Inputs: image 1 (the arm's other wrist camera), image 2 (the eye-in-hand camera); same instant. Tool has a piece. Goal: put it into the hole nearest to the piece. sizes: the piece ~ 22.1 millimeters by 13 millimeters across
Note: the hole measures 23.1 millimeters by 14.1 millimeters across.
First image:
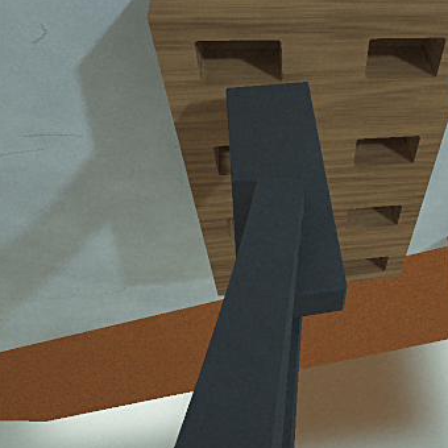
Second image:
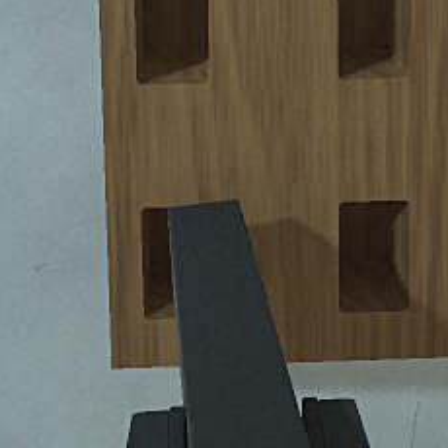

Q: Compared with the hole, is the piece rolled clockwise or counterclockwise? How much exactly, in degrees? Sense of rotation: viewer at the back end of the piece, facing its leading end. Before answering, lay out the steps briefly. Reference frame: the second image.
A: Across its leading end, its midline runs from (175, 263) to (238, 255)
Matched to the hole, that would run from (175, 262) to (238, 256)
So it's rolled about 2° counterclockwise
Answer: 2° counterclockwise

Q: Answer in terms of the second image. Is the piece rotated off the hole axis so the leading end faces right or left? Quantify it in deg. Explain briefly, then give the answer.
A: Leading end at (207, 259)
30 mm back along its center line: (229, 387)
If it were straight, that would be at (209, 394)
The difference has a component of 20.5 px right
At about 7.09 px/mm, that's 20.5 / 7.09 = 2.9 mm
Its back end leans asin(2.9 / 30) = 6° that way, so its leading end points left
Answer: 6° left

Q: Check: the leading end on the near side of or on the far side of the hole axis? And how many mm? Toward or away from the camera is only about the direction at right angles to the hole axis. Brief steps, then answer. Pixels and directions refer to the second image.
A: The second image: leading end at (207, 259), hole at (178, 263)
The first image: leading end at (269, 100), hole at (240, 62)
Let g be the gap along the axis, d the offset away from the second image's camera, and s the offset to the right in the second image
s ≈ 5.5 mm
In the second image it looks -0.7 mm out along the axis: 0.56 g + 0.83 d - 0.03 s = -0.7
In the first image it looks 7.5 mm across the axis (right is positive): -1.0 d + 0.02 s = 7.5
Solving: g = 10.0 mm, d = -7.4 mm
Answer: 7.4 mm to the near side

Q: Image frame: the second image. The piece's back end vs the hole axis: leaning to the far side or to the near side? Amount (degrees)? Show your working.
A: If it were straight, the piece would be seen about 34° from end-on
It's seen about 33° from end-on
Its back end leans 34 - 33 = 1° to the near side, so its leading end points to the far side
Answer: 1° to the near side

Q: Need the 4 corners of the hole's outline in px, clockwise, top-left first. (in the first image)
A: (193, 41), (281, 39), (282, 82), (201, 84)

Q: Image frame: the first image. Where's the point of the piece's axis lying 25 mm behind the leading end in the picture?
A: (278, 171)

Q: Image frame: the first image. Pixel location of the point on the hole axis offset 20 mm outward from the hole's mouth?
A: (242, 108)

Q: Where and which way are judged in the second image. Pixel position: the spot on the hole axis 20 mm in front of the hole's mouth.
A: (174, 338)

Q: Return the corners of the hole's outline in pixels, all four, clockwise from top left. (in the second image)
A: (140, 208), (212, 205), (215, 317), (144, 319)

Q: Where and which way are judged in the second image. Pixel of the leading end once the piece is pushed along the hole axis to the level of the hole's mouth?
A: (206, 227)

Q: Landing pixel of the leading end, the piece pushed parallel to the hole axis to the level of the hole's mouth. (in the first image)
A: (267, 78)
